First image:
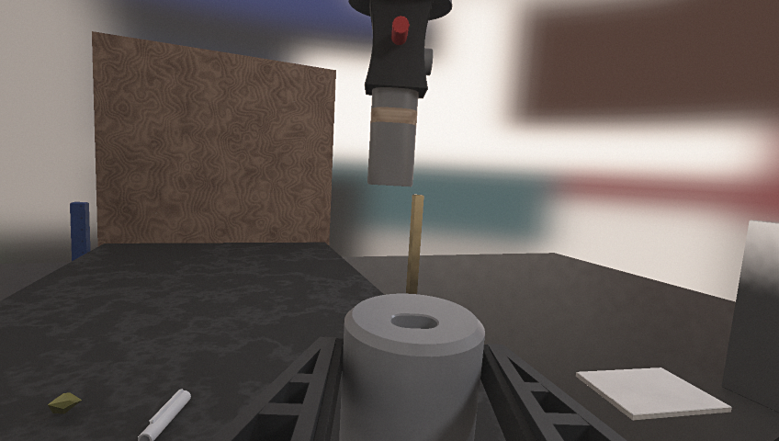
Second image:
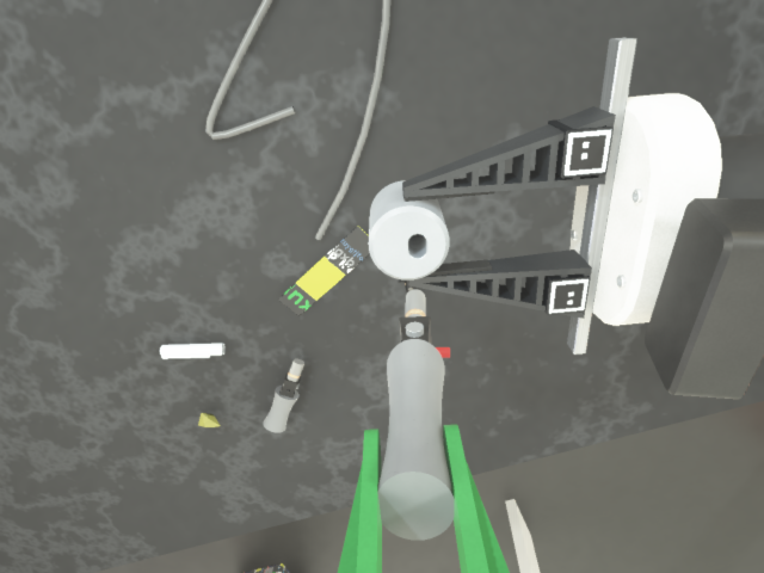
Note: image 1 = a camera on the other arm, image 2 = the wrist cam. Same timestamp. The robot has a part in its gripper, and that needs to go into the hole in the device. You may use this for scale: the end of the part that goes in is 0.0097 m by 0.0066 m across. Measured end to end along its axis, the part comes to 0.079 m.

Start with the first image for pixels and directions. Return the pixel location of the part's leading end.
(390, 185)
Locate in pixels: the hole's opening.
(414, 320)
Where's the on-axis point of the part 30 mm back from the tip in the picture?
(398, 38)
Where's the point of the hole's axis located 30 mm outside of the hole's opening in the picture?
(424, 182)
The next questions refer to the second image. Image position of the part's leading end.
(415, 301)
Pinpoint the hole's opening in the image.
(417, 246)
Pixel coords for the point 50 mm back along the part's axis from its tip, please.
(415, 404)
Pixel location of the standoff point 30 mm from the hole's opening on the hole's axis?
(423, 284)
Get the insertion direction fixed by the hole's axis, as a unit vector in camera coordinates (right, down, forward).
[-0.01, -0.49, 0.87]
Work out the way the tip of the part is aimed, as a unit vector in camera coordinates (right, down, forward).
[0.06, -0.49, 0.87]
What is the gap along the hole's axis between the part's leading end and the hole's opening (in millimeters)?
28.7 mm
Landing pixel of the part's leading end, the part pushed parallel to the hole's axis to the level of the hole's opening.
(410, 263)
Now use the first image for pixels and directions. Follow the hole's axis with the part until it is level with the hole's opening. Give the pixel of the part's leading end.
(382, 314)
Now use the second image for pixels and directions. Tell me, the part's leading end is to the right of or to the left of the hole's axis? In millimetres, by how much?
Left, 3.5 mm
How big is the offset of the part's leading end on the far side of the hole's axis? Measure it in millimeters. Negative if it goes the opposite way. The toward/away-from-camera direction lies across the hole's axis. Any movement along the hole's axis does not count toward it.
6.6
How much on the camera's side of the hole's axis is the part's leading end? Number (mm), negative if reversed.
-6.6
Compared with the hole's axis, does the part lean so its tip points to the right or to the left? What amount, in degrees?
Right, 3.8°
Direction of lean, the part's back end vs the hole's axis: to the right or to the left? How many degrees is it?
Left, 3.8°
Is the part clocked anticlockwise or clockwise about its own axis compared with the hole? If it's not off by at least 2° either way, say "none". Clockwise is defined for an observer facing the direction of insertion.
none
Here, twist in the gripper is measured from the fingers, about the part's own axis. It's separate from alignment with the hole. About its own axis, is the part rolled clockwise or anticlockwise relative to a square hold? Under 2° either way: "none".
none
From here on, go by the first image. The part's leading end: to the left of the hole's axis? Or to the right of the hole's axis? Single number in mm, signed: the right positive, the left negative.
-7.1
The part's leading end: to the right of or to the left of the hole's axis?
Left
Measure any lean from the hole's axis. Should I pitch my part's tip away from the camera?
Yes.
